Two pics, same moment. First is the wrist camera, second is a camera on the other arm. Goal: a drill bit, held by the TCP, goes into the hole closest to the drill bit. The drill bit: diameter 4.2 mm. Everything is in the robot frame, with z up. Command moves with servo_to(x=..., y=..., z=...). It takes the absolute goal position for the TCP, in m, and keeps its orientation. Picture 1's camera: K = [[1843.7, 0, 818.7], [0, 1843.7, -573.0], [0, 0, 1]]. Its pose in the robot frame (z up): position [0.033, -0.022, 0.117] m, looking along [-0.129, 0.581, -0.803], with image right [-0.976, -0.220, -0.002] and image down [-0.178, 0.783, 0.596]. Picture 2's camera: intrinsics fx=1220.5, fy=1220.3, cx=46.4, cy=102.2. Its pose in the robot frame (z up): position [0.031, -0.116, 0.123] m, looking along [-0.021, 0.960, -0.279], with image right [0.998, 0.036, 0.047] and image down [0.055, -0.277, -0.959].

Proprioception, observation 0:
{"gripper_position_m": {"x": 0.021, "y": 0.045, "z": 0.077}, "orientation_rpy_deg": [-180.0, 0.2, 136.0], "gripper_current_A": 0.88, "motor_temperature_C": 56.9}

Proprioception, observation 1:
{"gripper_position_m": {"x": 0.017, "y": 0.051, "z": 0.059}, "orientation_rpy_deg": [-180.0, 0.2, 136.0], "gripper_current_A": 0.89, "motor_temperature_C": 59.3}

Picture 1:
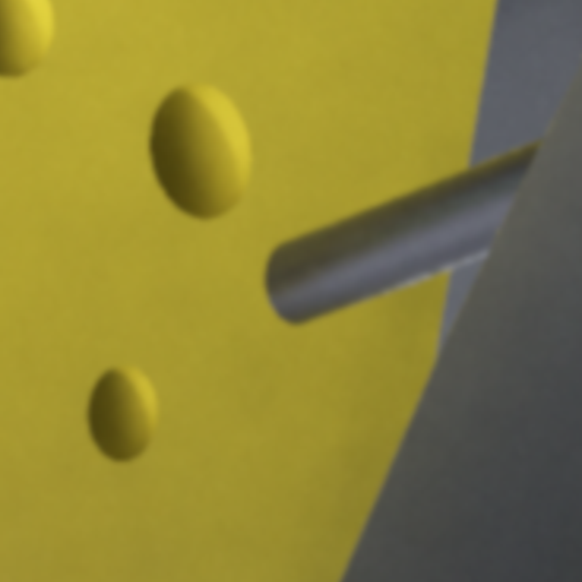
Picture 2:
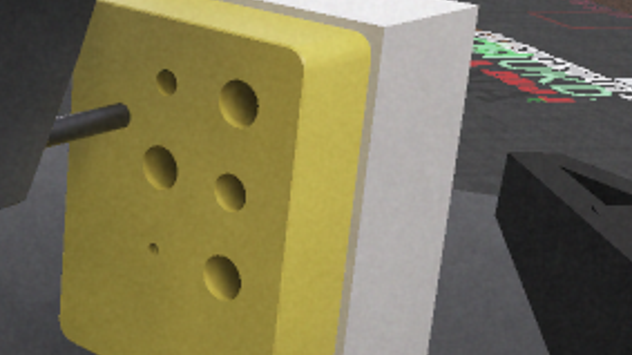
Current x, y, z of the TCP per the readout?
{"x": 0.017, "y": 0.051, "z": 0.059}
